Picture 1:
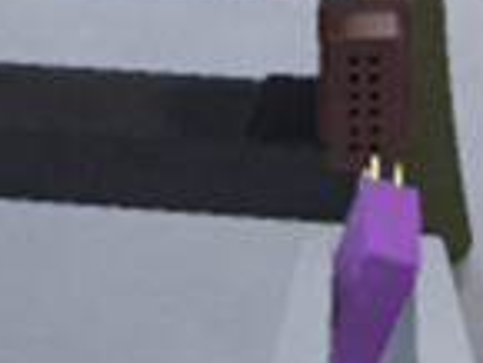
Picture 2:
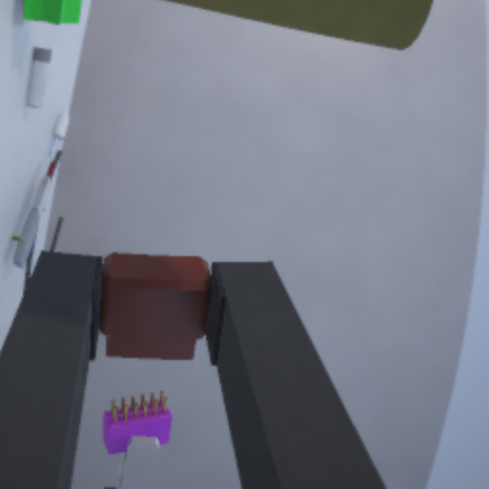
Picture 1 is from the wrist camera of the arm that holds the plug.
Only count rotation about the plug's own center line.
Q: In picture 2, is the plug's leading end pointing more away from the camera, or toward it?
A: Toward
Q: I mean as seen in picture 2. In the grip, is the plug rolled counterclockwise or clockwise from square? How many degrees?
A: Counterclockwise, 18.9°
